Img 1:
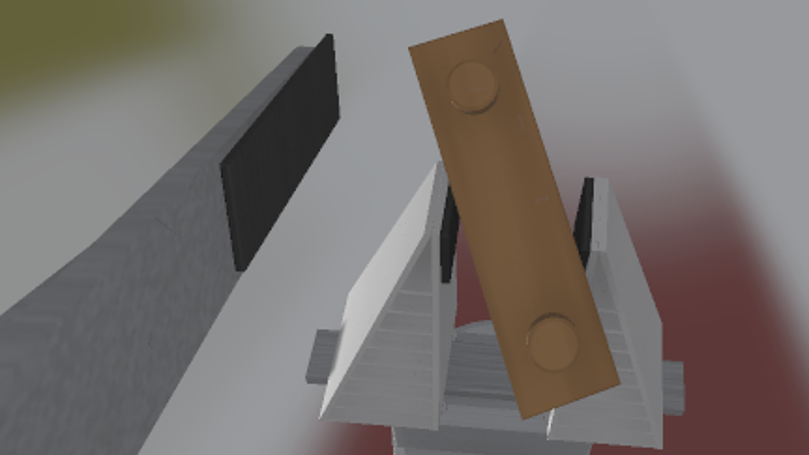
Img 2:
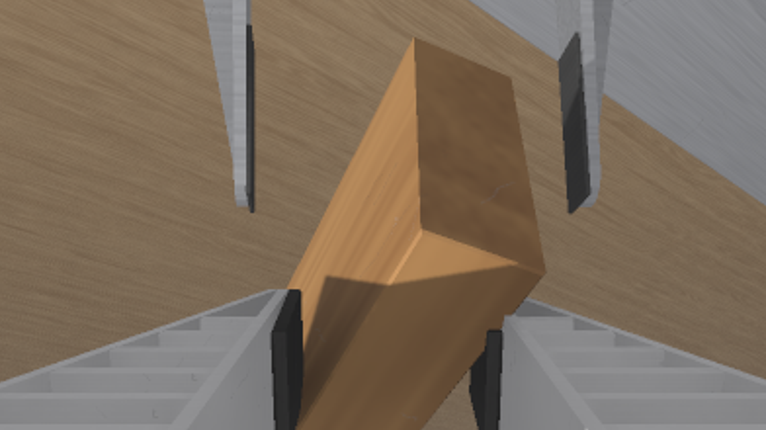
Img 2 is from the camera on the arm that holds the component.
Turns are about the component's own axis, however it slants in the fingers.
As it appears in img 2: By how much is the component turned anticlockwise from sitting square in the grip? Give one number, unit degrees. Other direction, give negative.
-24
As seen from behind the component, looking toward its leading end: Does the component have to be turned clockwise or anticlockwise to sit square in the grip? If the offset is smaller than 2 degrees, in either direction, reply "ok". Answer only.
Anticlockwise
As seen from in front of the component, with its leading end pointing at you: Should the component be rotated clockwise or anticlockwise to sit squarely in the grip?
Clockwise
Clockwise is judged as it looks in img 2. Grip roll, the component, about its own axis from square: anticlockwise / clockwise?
Clockwise
